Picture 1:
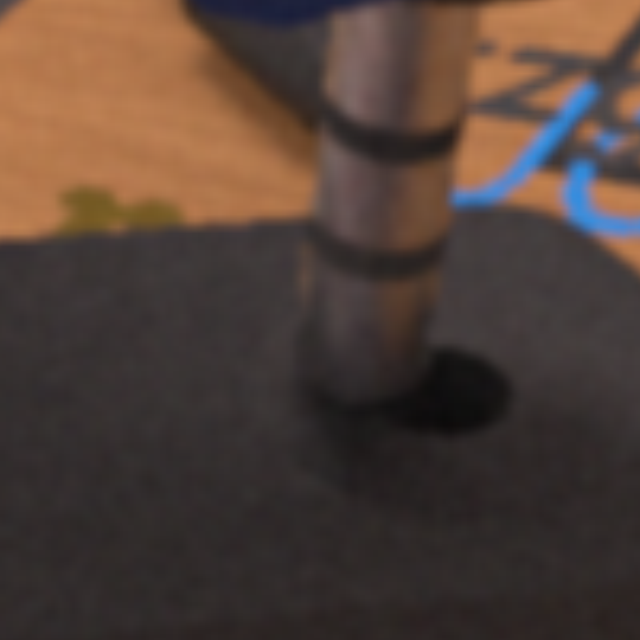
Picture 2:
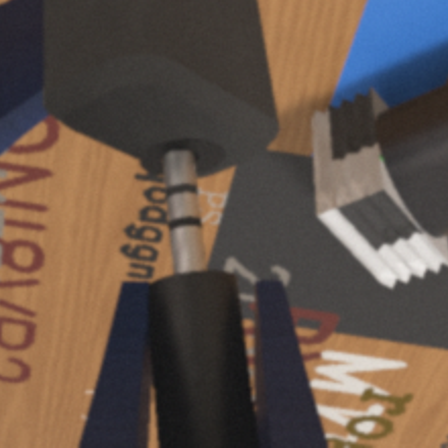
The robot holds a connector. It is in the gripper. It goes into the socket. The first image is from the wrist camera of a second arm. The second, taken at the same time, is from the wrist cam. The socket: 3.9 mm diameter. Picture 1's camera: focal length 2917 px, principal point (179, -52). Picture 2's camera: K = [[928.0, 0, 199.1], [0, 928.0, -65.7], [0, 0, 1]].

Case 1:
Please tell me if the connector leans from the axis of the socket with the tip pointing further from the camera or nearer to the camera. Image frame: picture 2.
nearer
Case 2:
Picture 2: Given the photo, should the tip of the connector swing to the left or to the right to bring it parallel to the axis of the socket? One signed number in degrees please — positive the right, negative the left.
1
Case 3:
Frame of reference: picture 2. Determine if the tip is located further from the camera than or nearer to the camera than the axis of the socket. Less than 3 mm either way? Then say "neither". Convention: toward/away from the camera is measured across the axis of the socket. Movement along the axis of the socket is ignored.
neither
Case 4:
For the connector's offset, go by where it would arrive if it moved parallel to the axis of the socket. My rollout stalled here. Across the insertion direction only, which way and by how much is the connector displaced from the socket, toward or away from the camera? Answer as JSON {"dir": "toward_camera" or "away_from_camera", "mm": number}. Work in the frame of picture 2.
{"dir": "toward_camera", "mm": 2.1}
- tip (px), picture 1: (356, 371)
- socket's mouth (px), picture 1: (439, 391)
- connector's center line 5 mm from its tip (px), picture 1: (379, 214)
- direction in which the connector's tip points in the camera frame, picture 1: [-0.08, 0.86, 0.50]
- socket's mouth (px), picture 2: (182, 158)
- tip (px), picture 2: (177, 152)
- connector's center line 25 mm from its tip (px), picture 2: (204, 404)
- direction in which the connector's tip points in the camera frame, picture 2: [-0.11, -0.81, 0.57]
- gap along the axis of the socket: 0.2 mm
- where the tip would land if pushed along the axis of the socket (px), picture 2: (177, 150)
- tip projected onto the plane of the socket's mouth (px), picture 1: (356, 378)
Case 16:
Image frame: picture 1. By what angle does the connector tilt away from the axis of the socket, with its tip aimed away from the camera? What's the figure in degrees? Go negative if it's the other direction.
0
